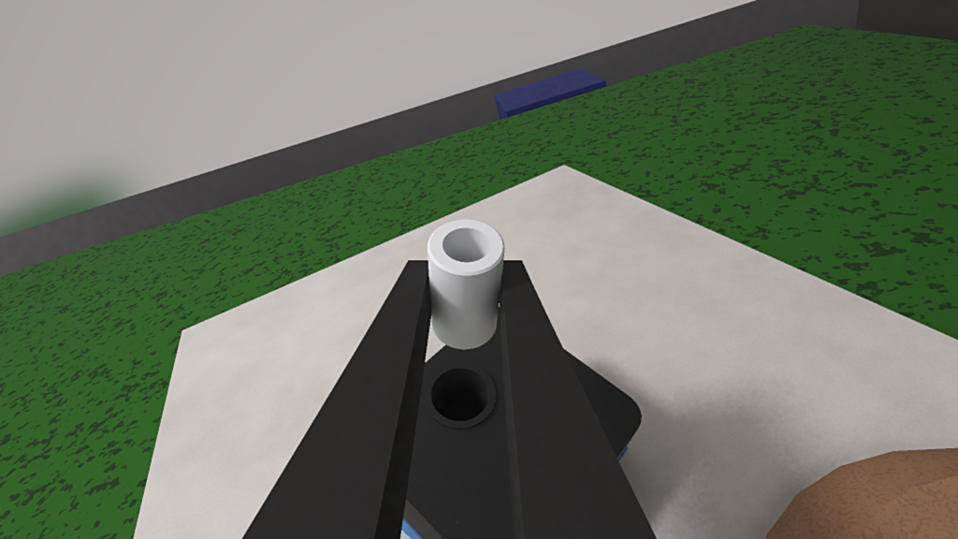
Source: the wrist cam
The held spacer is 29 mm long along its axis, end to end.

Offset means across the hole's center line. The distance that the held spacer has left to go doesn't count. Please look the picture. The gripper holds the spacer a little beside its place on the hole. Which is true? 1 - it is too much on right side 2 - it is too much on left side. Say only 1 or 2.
1

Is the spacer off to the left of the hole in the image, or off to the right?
It's off to the right.
